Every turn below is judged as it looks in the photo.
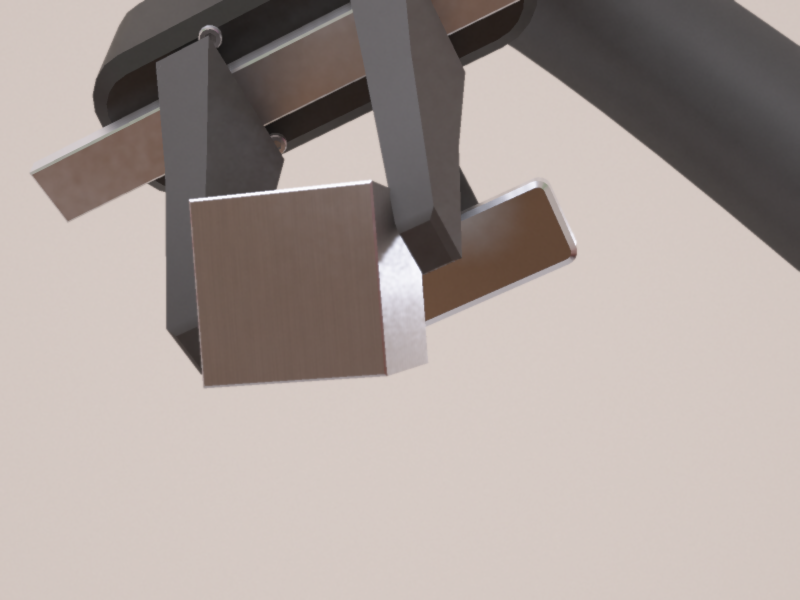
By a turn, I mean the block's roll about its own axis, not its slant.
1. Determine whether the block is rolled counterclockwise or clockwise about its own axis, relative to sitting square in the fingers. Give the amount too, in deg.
Clockwise, 19°
